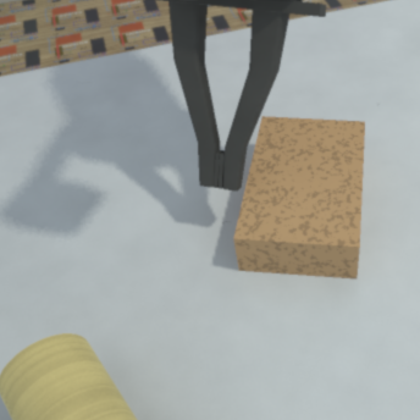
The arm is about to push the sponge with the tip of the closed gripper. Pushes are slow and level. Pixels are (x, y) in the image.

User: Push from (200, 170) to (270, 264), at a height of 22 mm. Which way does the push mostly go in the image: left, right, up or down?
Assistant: down

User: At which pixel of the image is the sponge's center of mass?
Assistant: (306, 191)

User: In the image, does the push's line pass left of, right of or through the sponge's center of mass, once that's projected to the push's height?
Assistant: Left of it

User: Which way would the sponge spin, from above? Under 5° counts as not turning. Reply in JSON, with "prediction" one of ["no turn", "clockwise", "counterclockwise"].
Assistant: {"prediction": "counterclockwise"}
